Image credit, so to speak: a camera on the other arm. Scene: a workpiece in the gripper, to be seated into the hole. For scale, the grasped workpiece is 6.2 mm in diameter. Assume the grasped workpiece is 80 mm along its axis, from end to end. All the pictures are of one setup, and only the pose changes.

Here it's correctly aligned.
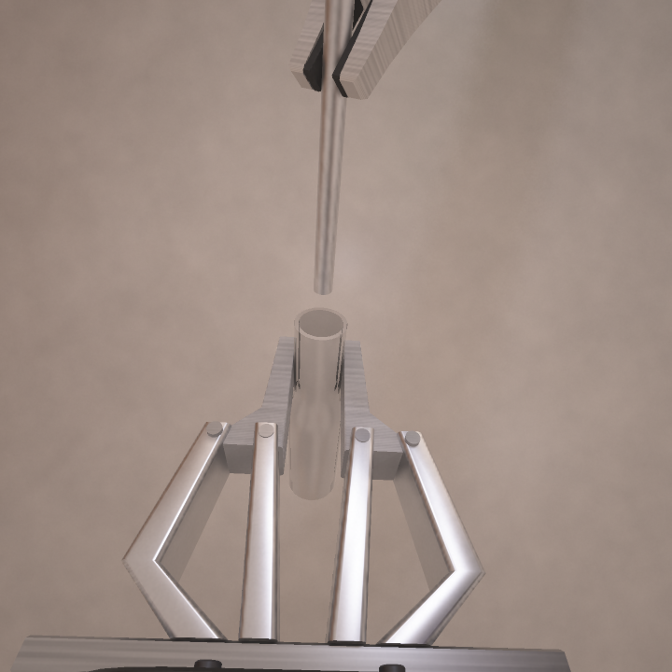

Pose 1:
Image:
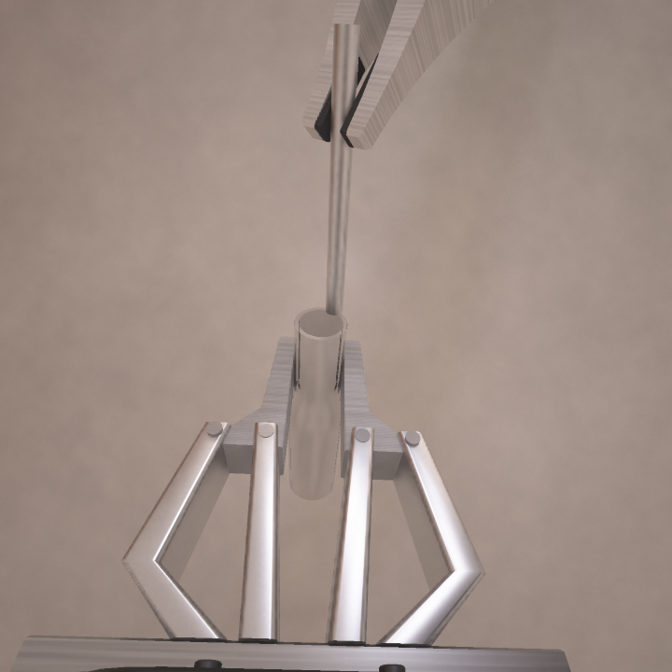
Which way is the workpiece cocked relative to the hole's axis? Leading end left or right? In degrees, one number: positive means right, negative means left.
2
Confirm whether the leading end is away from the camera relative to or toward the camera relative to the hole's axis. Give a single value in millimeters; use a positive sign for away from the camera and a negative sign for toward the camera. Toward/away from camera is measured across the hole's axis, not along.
6.3
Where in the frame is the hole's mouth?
(321,322)
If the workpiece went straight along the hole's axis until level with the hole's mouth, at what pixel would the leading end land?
(334,313)
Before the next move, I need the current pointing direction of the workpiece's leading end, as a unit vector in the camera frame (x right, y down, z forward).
[-0.04, 0.78, 0.62]

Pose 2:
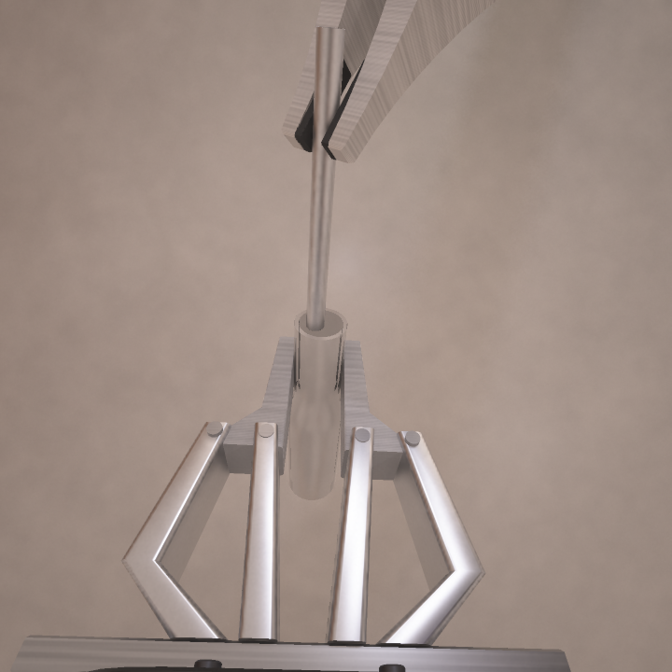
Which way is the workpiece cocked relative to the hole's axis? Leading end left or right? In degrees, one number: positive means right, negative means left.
0
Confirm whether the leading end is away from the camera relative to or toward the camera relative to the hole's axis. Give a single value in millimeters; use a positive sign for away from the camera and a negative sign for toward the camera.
-2.2
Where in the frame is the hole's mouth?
(321,322)
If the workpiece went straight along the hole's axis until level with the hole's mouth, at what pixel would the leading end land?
(315,326)
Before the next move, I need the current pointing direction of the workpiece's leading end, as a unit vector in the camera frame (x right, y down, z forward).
[-0.08, 0.77, 0.63]

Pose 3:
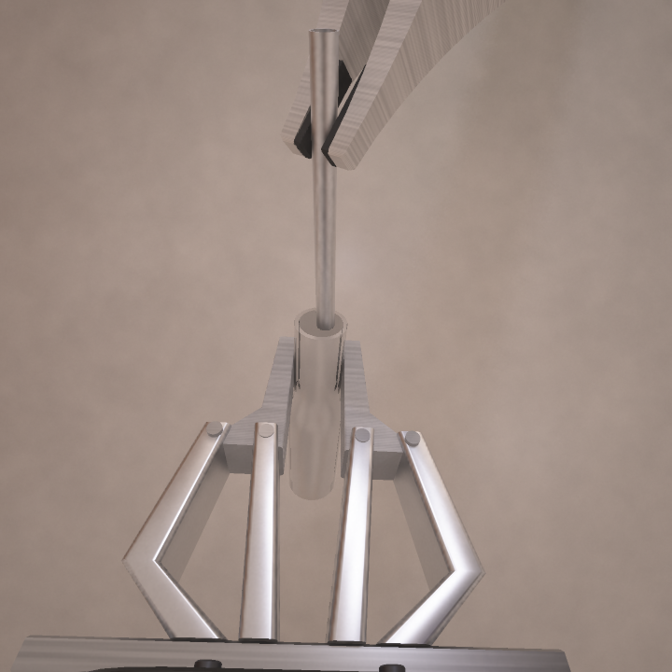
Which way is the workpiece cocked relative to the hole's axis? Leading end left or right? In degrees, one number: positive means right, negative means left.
3
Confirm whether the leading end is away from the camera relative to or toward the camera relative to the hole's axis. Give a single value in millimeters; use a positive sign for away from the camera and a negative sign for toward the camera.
-1.2
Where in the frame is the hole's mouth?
(321,322)
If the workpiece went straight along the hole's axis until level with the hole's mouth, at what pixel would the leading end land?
(325,325)
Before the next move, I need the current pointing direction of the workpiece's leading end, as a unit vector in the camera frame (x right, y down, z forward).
[-0.01, 0.73, 0.69]

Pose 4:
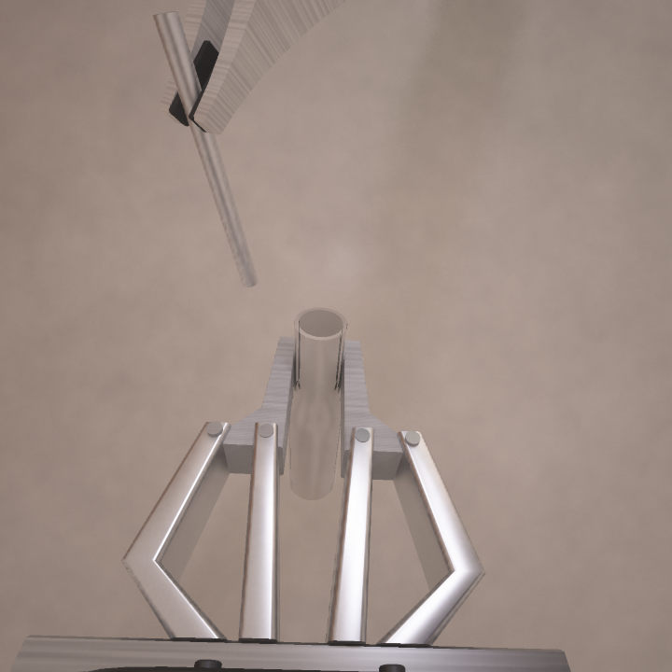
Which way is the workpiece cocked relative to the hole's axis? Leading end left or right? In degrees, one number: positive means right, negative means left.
11
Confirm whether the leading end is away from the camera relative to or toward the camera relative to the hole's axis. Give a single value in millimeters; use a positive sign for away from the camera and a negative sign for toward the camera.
23.5
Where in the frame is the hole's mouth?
(321,322)
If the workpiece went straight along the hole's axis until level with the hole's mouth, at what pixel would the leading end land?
(250,285)
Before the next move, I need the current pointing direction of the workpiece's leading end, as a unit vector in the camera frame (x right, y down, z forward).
[0.11, 0.73, 0.68]
